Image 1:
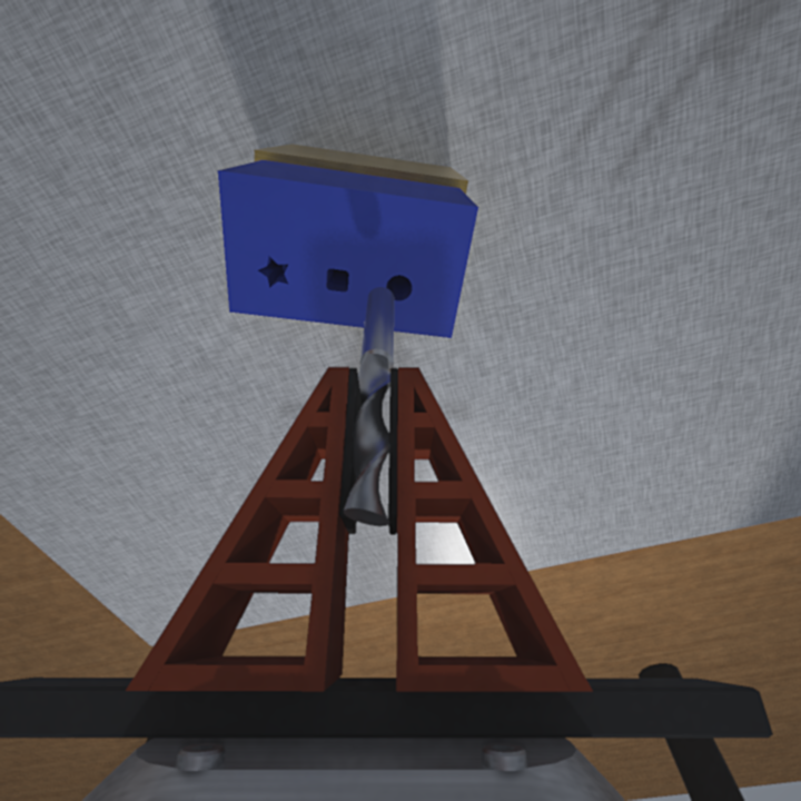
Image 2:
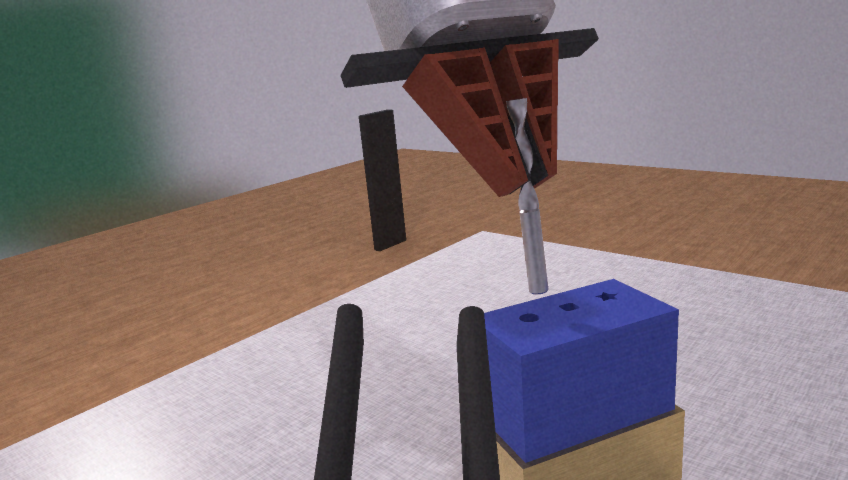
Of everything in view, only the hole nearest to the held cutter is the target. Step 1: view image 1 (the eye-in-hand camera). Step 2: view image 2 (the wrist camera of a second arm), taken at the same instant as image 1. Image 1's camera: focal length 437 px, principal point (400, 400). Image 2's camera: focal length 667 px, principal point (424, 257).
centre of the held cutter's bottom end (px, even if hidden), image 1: (380, 298)
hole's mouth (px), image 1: (399, 288)
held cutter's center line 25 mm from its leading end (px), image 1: (378, 343)
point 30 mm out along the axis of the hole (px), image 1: (399, 324)
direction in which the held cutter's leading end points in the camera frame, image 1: [-0.01, -0.63, 0.78]
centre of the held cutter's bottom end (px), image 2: (538, 292)
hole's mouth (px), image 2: (529, 317)
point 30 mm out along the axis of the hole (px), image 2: (526, 248)
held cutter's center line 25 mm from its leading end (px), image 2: (531, 232)
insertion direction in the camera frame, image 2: [0.09, 0.94, 0.33]
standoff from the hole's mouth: 0.98 cm
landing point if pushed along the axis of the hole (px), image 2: (539, 314)
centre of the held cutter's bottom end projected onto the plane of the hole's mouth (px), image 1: (382, 288)

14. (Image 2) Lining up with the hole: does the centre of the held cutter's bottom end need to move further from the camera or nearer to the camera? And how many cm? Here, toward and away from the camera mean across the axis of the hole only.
0.33 cm nearer

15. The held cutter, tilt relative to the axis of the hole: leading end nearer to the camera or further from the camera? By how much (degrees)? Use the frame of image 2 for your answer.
6 deg nearer

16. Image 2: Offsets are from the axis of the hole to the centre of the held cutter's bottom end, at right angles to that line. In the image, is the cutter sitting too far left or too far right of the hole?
Right

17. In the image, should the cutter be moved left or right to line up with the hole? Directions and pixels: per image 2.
Left

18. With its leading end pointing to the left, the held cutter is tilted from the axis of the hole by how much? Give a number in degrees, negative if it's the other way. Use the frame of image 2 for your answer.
-5

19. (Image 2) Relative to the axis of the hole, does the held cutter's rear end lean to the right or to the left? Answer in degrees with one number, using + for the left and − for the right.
5

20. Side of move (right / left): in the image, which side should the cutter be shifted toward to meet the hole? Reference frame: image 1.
Right

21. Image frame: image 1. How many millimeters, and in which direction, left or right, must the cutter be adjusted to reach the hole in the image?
5.4 mm, right

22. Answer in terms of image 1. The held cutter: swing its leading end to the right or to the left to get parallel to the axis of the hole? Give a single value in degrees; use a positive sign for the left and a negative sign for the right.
-1
